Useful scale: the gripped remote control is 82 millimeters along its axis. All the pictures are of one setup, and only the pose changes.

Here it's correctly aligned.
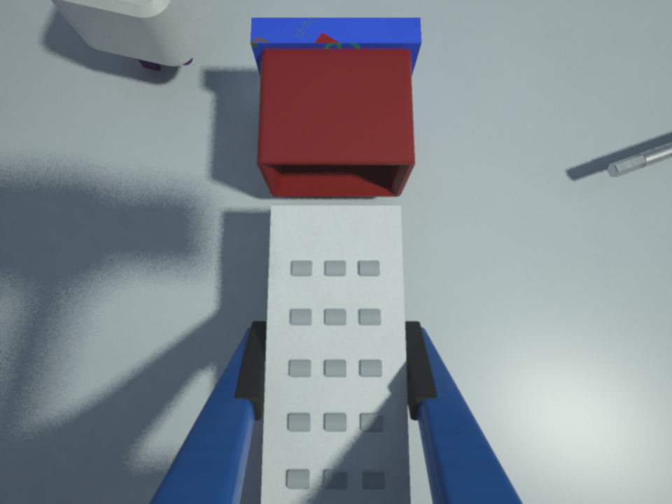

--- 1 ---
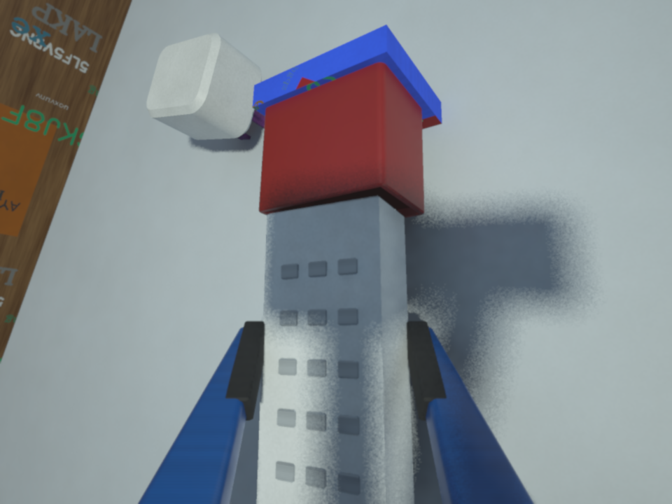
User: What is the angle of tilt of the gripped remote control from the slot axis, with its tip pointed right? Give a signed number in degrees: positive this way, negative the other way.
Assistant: -1

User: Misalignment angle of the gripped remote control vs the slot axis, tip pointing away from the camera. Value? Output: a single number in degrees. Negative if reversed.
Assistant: -1

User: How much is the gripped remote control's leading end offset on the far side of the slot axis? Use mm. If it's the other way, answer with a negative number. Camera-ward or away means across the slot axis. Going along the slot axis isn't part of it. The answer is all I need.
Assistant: -1.8

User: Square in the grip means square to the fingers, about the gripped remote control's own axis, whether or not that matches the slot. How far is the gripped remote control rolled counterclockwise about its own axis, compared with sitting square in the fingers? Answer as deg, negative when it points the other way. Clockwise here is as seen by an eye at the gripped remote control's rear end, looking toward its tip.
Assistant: +27
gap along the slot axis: 1.0 mm

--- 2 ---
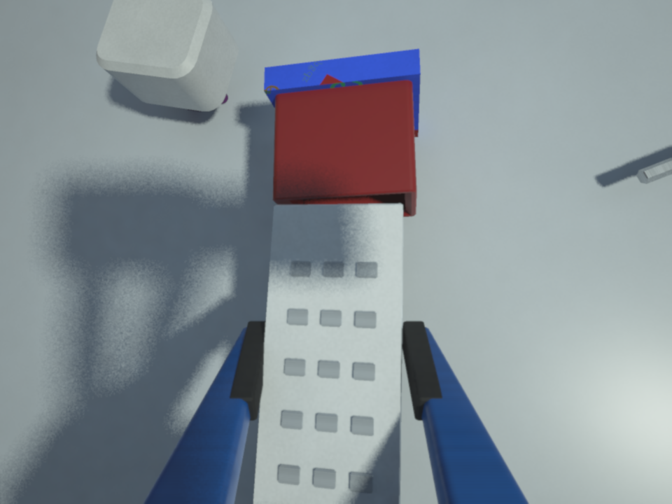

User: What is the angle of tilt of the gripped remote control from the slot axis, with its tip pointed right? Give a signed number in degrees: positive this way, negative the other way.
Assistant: +3

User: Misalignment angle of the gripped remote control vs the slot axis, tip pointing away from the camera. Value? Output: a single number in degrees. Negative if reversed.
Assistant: 0

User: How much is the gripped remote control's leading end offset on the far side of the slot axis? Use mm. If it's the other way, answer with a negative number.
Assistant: -11.4

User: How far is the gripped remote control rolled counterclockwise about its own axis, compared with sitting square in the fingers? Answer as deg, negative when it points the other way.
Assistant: +10
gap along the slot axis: 4.8 mm

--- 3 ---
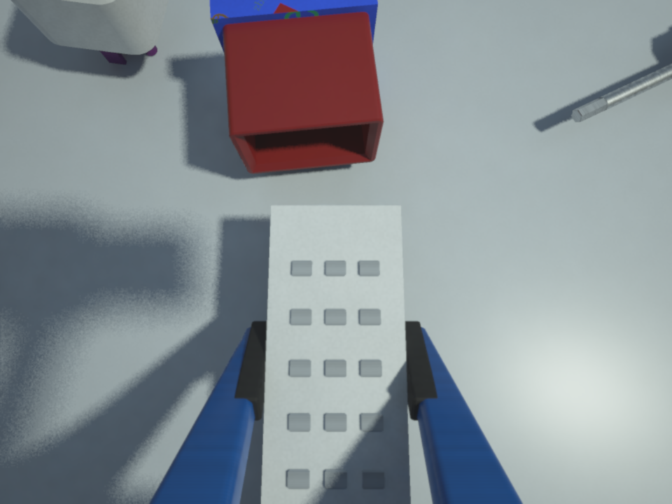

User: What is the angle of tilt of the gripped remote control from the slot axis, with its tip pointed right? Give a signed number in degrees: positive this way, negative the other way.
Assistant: +6

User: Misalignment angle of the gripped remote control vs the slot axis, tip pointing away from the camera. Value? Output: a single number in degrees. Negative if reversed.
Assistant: 0

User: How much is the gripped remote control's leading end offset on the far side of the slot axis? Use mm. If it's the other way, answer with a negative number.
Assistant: -0.1

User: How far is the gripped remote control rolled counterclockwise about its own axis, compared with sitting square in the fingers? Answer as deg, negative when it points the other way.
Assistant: 0
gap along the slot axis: 20.2 mm

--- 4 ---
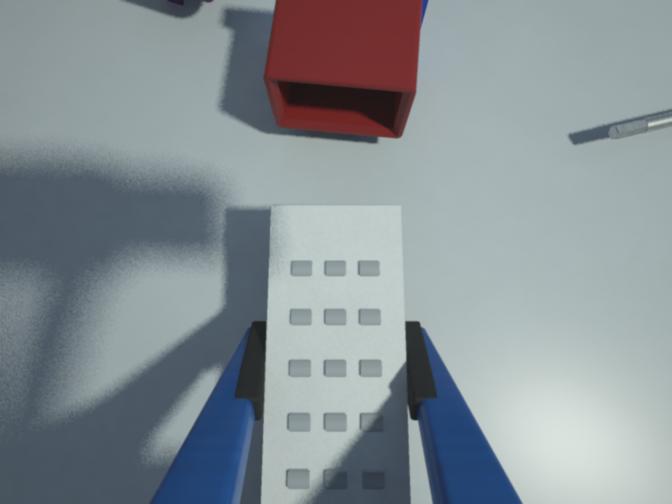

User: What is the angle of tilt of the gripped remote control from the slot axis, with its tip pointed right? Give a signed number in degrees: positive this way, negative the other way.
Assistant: -6

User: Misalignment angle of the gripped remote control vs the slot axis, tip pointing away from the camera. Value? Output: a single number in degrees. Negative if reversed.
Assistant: 0

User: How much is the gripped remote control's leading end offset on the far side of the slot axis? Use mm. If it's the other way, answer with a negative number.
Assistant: +1.5

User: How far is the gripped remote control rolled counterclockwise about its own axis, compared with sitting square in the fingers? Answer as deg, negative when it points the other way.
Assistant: 0
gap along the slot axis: 31.1 mm
